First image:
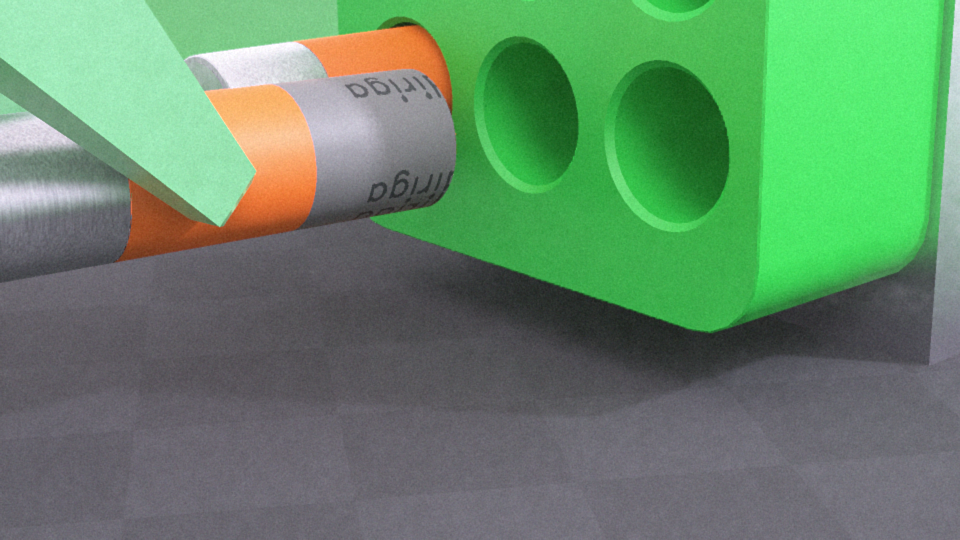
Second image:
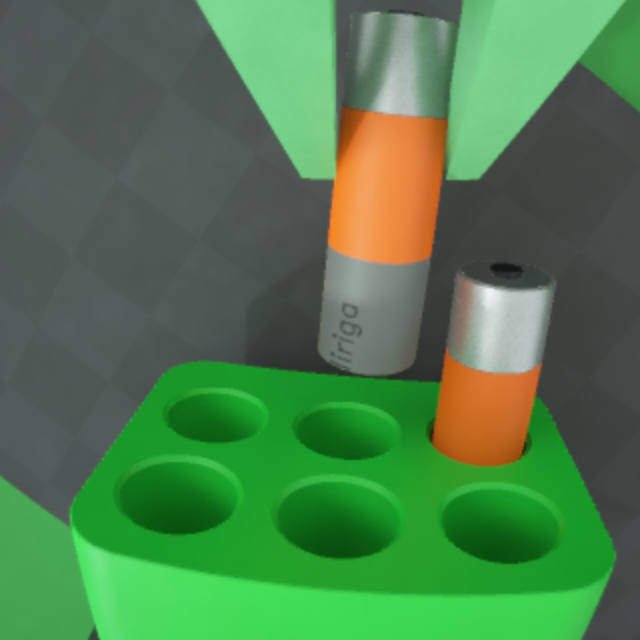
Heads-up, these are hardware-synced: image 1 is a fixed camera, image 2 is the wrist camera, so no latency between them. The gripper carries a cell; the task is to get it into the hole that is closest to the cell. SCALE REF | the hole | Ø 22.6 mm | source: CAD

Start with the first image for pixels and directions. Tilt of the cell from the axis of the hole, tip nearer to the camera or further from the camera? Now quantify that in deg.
Nearer, 1.1°
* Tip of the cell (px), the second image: (366, 352)
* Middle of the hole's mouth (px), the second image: (347, 428)
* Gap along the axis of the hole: 19.3 mm
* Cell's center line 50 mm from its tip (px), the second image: (394, 120)
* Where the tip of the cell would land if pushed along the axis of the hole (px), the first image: (512, 119)
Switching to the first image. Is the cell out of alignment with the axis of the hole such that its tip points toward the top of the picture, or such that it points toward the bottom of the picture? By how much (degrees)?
Down, 2.0°
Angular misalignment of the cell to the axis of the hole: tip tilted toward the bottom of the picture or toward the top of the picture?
Down
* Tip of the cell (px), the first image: (415, 138)
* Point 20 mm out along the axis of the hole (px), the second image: (353, 351)
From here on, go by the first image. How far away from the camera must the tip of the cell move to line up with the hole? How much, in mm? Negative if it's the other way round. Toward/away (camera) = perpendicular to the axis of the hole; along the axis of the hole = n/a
-3.0
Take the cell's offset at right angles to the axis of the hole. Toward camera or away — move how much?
3.0 mm toward the camera.
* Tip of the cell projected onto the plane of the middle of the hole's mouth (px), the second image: (359, 427)
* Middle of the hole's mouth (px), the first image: (524, 115)
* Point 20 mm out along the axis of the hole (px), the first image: (423, 134)
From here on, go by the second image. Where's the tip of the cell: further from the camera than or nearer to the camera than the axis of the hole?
Further
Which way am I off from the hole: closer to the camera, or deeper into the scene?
Deeper into the scene.
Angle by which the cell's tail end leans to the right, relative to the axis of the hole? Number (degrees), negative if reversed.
1.7
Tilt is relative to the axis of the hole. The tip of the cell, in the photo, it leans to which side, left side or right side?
left
